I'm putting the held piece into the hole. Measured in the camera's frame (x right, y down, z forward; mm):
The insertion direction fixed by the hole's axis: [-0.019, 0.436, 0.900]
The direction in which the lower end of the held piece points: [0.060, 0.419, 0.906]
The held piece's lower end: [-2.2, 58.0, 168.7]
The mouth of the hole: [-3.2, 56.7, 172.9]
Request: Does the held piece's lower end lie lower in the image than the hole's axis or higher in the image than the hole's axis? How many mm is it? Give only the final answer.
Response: 3.1 mm lower
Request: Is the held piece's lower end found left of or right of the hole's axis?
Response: right
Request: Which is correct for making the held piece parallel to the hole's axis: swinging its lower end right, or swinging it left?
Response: left
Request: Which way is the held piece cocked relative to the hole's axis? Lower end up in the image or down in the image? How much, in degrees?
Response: 1° up
